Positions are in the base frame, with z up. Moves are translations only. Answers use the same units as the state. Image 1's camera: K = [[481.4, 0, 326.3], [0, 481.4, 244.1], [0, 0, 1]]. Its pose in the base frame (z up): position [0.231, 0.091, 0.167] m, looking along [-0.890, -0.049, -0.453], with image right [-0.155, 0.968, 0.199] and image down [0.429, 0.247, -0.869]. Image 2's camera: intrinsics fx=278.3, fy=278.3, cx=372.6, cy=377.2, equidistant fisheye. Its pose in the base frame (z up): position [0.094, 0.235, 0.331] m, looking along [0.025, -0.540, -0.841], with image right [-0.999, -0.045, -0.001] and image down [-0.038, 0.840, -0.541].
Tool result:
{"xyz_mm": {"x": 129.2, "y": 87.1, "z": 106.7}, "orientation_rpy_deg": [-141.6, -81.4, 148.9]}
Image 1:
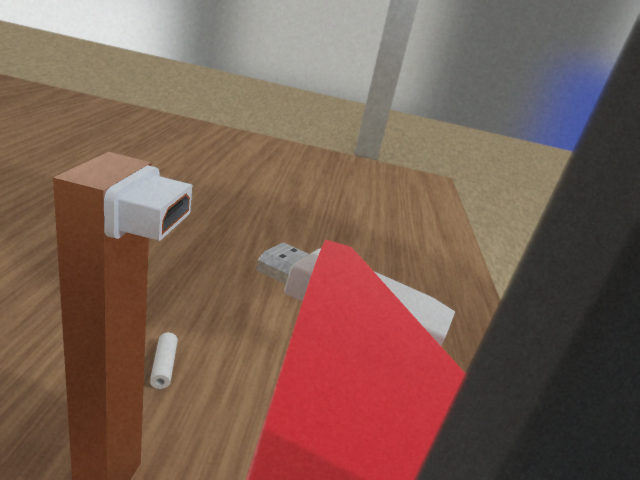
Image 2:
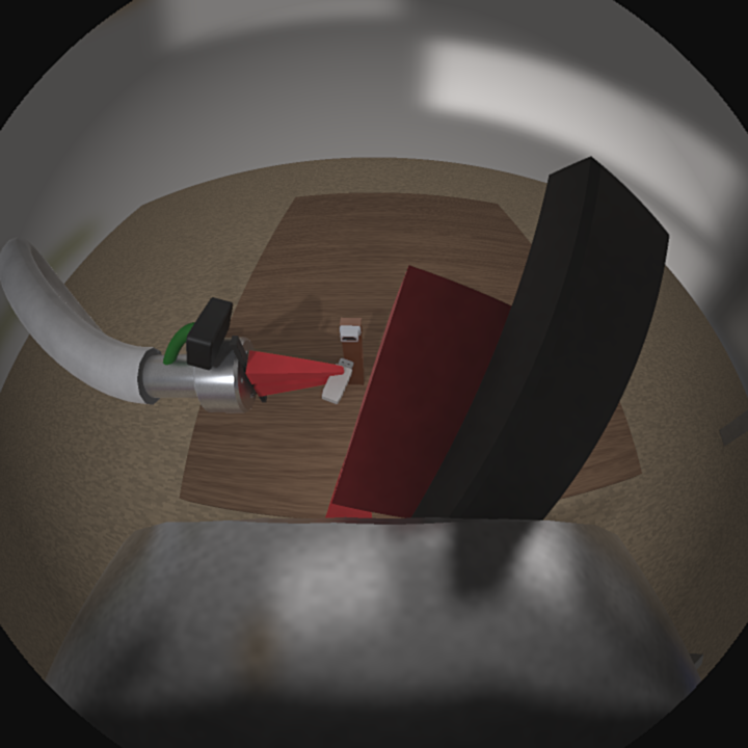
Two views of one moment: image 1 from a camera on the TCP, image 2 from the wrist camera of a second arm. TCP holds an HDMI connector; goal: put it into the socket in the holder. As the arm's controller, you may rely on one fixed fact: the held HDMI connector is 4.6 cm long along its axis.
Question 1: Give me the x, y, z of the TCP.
{"x": 129.2, "y": 87.1, "z": 106.7}

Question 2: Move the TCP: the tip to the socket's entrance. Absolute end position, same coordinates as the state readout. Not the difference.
{"x": 129.2, "y": 62.0, "z": 111.8}

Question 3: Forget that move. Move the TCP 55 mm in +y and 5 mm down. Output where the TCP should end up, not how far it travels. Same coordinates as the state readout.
{"x": 129.2, "y": 142.1, "z": 101.7}

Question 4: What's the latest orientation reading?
[-141.6, -81.4, 148.9]
